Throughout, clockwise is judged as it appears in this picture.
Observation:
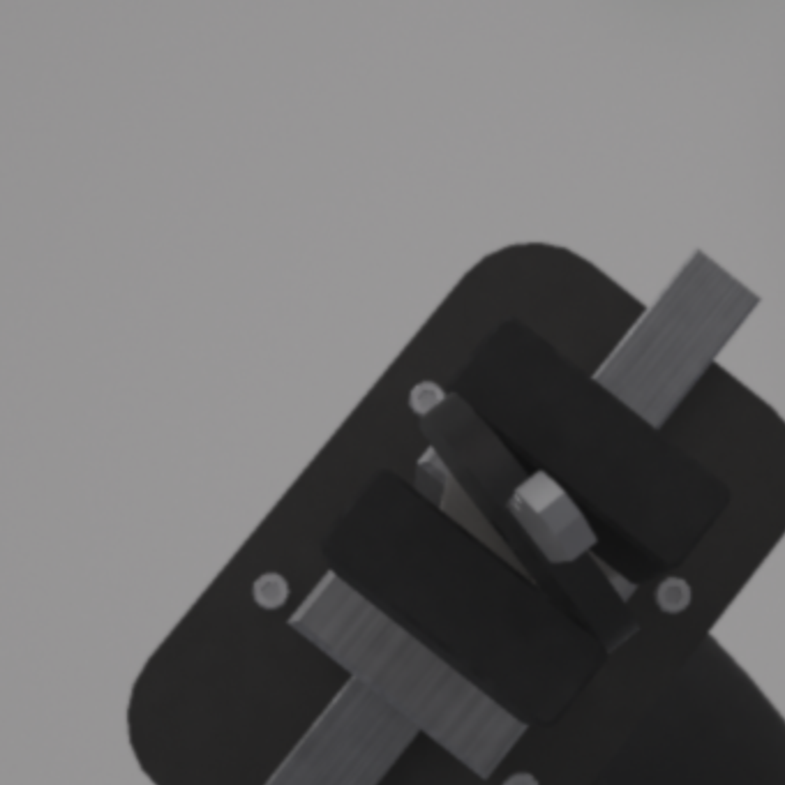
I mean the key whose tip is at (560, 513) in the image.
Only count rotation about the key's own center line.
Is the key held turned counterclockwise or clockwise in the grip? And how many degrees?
Clockwise, 13°
